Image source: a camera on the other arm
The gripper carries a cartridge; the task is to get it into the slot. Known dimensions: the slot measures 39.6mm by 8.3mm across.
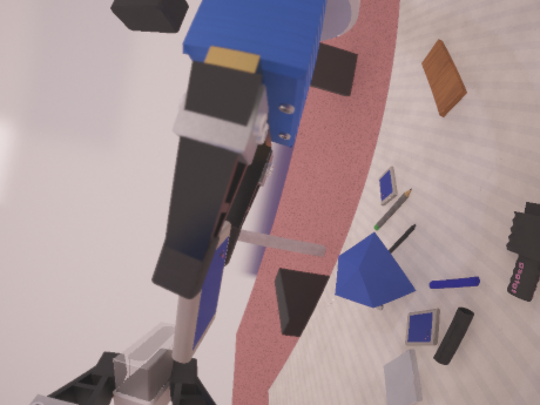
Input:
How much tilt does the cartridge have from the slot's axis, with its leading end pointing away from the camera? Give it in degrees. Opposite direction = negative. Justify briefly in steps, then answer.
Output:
If it were straight, the cartridge would be seen about 65° from end-on
It's seen about 51° from end-on
Its back end leans 65 - 51 = 14° towards the camera, so its leading end points away from the camera
=> +14
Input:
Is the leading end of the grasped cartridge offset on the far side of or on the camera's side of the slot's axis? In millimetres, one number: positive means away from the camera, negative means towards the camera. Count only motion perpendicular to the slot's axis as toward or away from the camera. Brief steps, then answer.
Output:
Leading end at (195, 336), slot at (155, 341)
Gap along the axis ≈ 5.9 mm
Pushed straight in, it lands at (195, 347)
Its miss has a component of 5.5 px towards the camera
Scale that way ≈ 0.98 px/mm
Offset = 5.5 / 0.98 = 5.6 mm
=> -5.6
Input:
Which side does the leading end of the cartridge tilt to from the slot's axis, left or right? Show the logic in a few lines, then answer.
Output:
Leading end at (195, 336)
20 mm back along its center line: (201, 298)
If it were straight, that would be at (196, 293)
The difference has a component of 3.8 px right
At about 2.47 px/mm, that's 3.8 / 2.47 = 1.5 mm
Its back end leans asin(1.5 / 20) = 4° that way, so its leading end points left
=> left
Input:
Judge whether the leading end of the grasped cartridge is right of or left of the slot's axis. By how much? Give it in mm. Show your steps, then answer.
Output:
Leading end at (195, 336), slot at (155, 341)
Gap along the axis ≈ 5.9 mm
Pushed straight in, it lands at (195, 347)
Its miss has a component of 39.8 px right
Scale that way ≈ 2.28 px/mm
Offset = 39.8 / 2.28 = 17.5 mm
=> right, 17.5 mm
